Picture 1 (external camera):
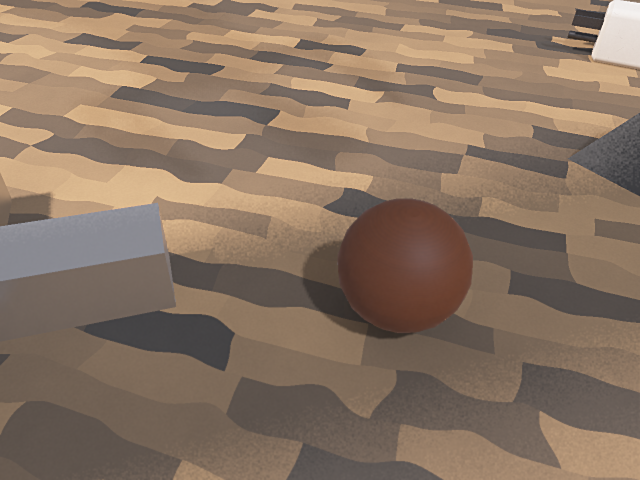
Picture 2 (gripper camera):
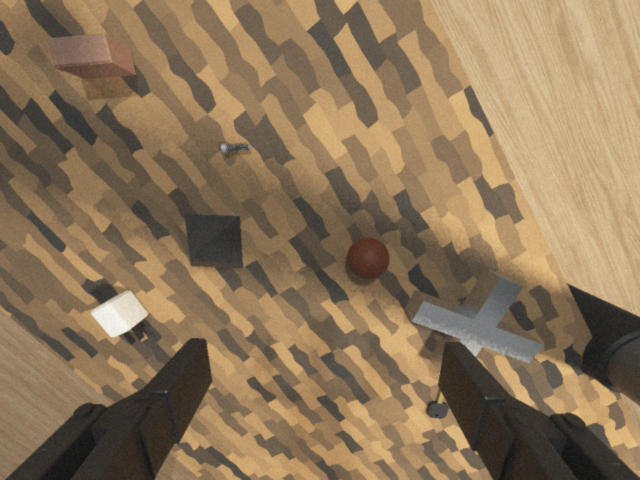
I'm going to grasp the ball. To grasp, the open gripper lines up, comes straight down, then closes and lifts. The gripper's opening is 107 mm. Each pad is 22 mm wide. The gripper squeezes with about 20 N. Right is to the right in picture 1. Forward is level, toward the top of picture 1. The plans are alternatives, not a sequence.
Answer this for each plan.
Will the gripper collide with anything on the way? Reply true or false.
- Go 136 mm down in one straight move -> true
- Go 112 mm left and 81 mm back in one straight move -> false
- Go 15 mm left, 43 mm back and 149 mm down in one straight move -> false
